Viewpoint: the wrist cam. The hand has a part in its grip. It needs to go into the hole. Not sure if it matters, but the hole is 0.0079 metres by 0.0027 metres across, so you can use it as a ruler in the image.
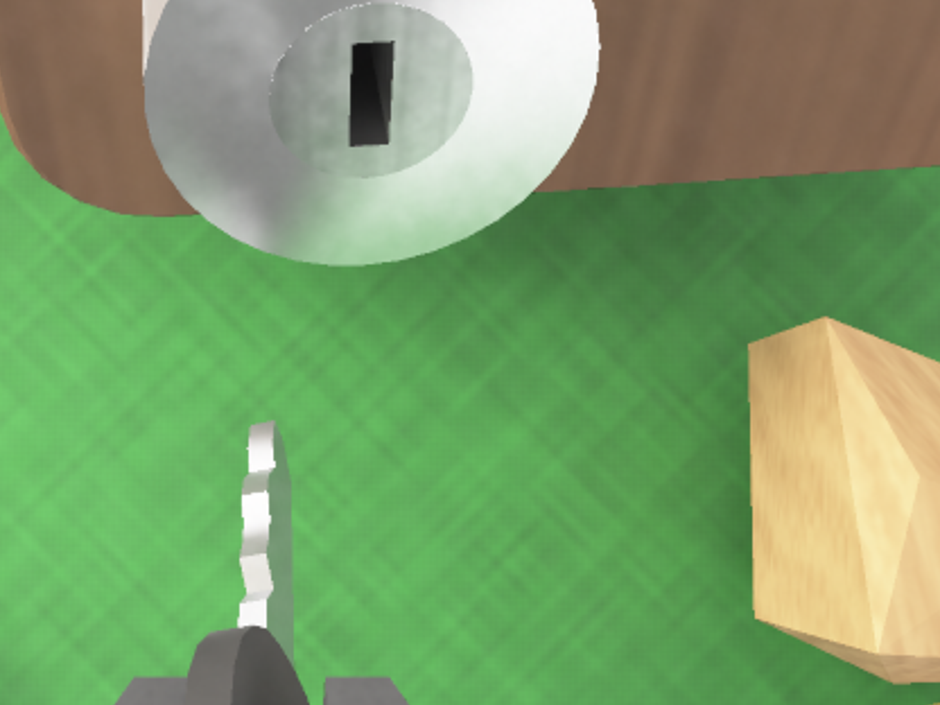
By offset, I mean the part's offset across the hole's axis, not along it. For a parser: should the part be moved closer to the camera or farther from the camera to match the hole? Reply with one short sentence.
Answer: It should be moved closer to the camera.
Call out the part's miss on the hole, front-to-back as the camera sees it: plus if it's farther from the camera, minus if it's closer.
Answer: +31 mm
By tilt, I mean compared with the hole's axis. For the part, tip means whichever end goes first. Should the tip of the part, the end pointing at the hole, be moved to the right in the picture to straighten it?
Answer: No
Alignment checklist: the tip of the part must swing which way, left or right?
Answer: left
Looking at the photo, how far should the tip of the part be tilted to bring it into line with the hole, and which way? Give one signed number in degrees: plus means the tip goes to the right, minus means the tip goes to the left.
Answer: -4°
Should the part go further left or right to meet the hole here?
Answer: right
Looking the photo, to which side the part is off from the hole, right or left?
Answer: Left
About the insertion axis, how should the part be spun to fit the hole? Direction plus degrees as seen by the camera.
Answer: CW 16°
